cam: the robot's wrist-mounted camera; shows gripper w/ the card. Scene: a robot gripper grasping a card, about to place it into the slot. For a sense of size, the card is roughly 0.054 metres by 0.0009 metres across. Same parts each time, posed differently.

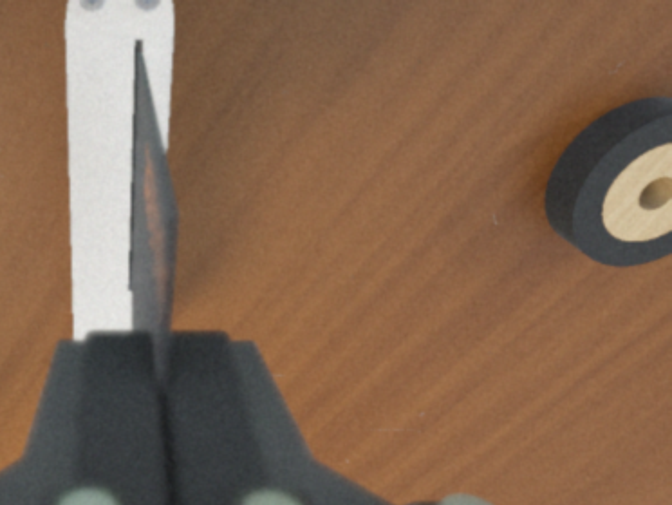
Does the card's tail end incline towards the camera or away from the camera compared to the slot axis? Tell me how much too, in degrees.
0.0 degrees
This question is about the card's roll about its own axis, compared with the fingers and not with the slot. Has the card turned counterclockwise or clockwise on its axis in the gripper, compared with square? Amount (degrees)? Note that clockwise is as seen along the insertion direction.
0.0 degrees
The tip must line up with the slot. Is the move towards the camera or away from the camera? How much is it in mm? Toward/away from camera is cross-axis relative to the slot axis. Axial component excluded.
0.0 mm

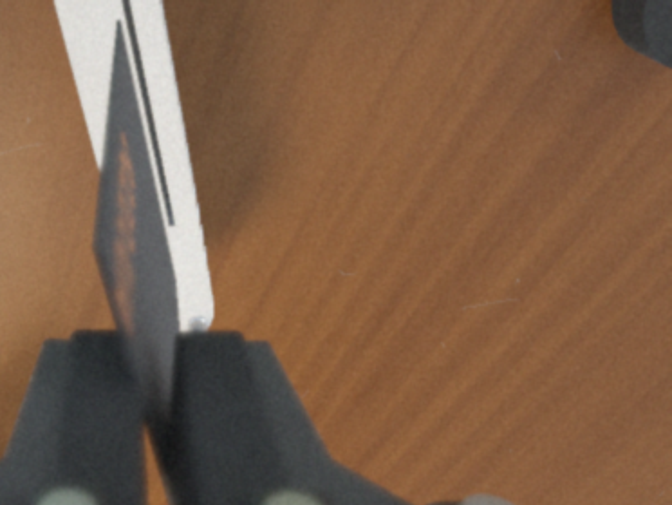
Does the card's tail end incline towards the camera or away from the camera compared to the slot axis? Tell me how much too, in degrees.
0.0 degrees
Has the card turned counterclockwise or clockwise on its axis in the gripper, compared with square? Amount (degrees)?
14.9 degrees counterclockwise
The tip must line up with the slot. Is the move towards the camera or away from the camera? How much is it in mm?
0.1 mm away

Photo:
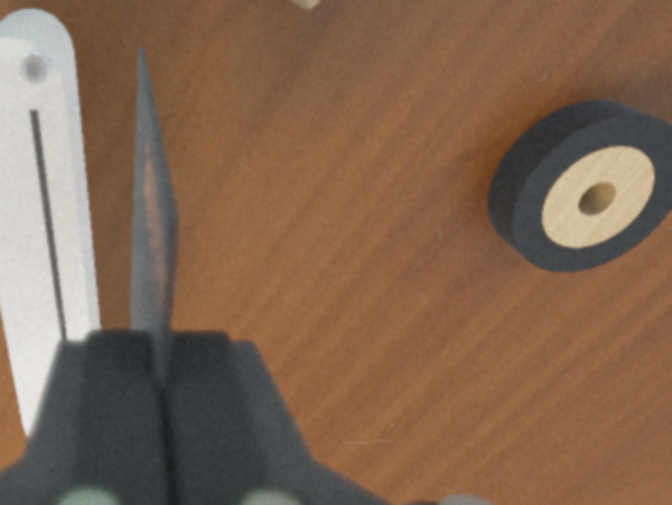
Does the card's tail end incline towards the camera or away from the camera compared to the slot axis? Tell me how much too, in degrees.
0.0 degrees
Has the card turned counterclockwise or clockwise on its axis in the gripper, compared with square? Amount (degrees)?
0.0 degrees
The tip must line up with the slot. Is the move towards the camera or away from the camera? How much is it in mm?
14.0 mm away

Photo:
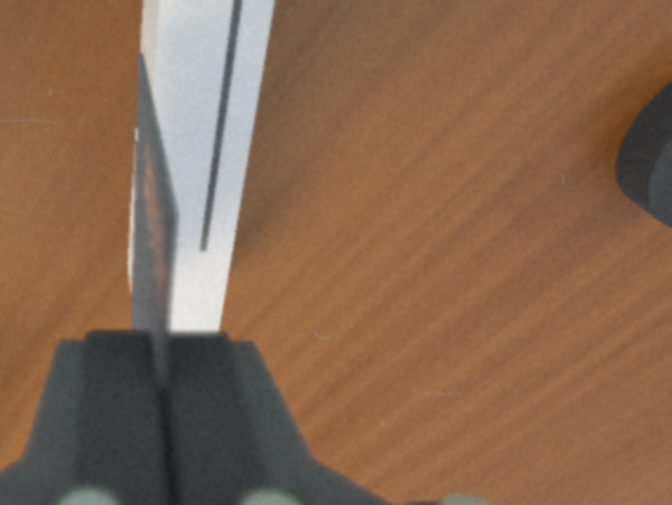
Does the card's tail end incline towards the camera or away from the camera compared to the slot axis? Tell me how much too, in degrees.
4.8 degrees towards
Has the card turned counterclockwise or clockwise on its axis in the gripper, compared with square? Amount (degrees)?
0.0 degrees
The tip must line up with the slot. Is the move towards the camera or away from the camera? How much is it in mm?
4.1 mm towards

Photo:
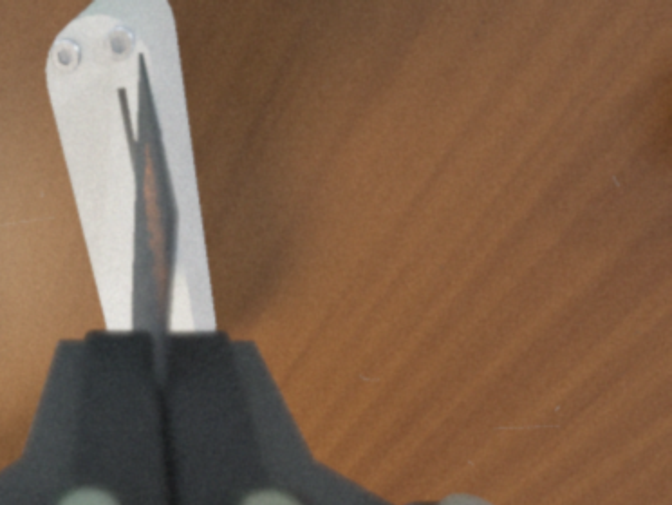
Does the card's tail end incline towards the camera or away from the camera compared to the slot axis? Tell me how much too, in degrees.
5.7 degrees towards
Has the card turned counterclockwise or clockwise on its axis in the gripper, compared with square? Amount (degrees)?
0.0 degrees
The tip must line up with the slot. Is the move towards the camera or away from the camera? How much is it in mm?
6.1 mm away

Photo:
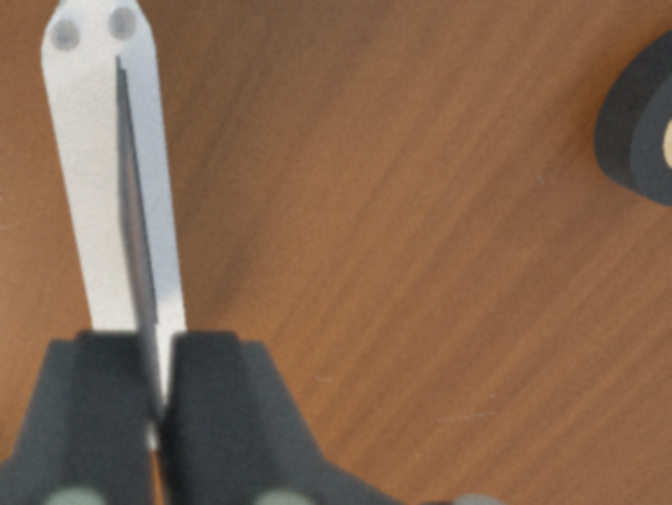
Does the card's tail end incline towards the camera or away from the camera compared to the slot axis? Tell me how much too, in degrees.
0.8 degrees away
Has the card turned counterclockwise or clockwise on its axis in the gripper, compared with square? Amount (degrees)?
9.8 degrees counterclockwise
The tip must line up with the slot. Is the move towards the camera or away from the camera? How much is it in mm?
3.2 mm away

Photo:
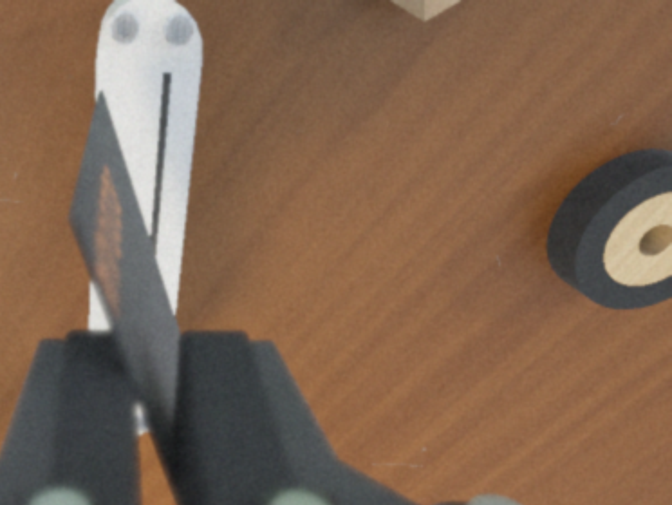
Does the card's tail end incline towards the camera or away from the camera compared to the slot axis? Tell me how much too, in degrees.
1.3 degrees towards
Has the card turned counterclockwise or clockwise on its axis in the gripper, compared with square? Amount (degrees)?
19.7 degrees counterclockwise
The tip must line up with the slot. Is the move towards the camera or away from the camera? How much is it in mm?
1.0 mm away

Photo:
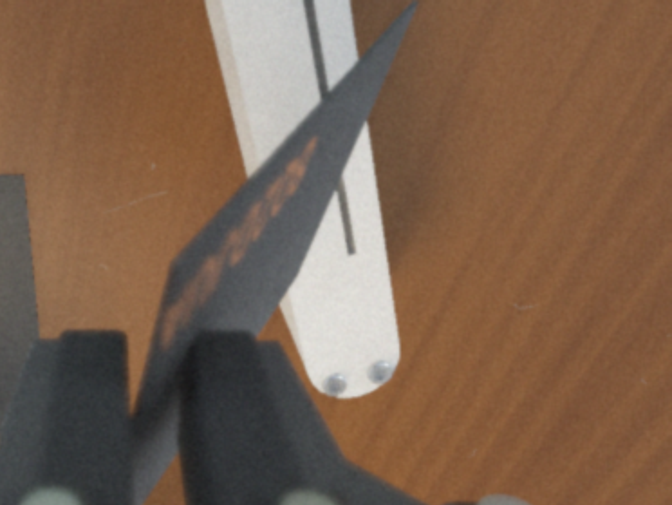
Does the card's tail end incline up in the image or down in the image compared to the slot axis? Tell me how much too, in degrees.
10.6 degrees down
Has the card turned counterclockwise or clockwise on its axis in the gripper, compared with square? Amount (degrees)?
8.7 degrees clockwise
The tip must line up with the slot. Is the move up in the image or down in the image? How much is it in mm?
3.8 mm up
